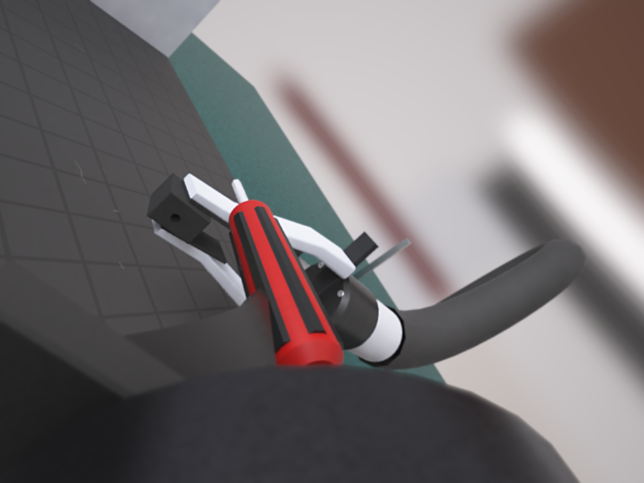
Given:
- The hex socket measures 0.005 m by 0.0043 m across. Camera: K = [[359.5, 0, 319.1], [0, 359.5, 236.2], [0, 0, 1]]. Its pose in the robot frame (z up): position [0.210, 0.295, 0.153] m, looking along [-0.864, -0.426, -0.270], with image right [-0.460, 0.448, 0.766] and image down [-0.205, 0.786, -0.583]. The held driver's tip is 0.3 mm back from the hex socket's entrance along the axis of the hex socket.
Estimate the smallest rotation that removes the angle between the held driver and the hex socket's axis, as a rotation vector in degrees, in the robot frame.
[1, 0, -3]
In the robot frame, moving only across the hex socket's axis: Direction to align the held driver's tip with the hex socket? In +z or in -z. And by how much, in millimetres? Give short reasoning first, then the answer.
Move right ≈ -29.4 mm, along [-0.67, 0.22, 0.71]
Move away from the camera ≈ 15.5 mm, along [-0.57, 0.47, -0.67]
z: -29.4 × 0.71 + 15.5 × -0.67 = -31.3 mm
Answer: 31.3 mm -z
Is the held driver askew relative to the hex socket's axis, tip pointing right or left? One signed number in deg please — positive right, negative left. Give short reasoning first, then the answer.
Tip at (236, 183)
50 mm back along its center line: (256, 234)
If it were straight, that would be at (252, 229)
The difference has a component of 4.4 px right
At about 2.77 px/mm, that's 4.4 / 2.77 = 1.6 mm
Its back end leans asin(1.6 / 50) = 2° that way, so its tip points left
Answer: -2
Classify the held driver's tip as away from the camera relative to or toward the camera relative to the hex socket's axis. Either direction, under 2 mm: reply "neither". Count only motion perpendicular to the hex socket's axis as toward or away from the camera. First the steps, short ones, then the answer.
Tip at (236, 183), hex socket at (175, 218)
Gap along the axis ≈ 0.3 mm
Pushed straight in, it lands at (236, 183)
Its miss has a component of 30.3 px toward the camera
Scale that way ≈ 1.96 px/mm
Offset = 30.3 / 1.96 = 15.5 mm
Answer: Toward
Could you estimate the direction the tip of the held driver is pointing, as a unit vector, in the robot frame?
[-0.43, -0.88, -0.18]
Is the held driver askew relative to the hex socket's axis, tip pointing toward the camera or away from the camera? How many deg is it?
3° toward
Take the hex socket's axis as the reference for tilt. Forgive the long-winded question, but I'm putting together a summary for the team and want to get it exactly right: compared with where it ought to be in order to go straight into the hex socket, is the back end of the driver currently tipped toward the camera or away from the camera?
Away
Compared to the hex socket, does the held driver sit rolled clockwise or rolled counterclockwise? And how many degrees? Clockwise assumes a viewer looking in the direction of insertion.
Hard to tell from this view: somewhere between 14° counterclockwise and 43° counterclockwise. A closer look or another angle would help.
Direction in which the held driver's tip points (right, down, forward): [-0.34, -0.50, 0.80]
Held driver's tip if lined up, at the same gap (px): (175, 218)
